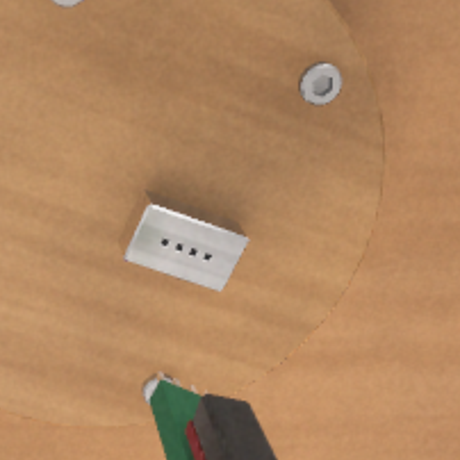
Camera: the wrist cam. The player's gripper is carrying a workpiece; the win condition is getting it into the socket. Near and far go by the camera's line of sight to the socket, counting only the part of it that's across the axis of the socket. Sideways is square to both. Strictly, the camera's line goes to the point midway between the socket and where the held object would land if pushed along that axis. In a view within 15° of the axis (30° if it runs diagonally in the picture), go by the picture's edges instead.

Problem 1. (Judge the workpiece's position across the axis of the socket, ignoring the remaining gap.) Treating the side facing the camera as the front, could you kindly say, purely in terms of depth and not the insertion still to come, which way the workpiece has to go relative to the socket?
Toward the front
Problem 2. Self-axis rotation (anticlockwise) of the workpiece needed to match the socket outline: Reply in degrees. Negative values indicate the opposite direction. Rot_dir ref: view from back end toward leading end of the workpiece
3
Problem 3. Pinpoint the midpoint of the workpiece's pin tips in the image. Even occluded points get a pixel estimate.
(183, 383)
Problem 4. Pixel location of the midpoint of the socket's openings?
(186, 250)
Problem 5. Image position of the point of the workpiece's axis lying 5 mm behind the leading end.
(188, 399)
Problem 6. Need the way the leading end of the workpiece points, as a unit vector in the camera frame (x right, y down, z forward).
[0.00, -0.41, 0.91]
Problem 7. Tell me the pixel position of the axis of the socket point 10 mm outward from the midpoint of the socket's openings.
(199, 277)
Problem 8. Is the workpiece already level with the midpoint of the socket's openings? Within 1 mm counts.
no
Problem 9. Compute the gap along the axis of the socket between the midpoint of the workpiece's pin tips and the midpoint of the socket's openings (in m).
0.0223 m
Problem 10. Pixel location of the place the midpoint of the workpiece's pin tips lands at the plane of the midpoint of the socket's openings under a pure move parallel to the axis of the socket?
(156, 312)
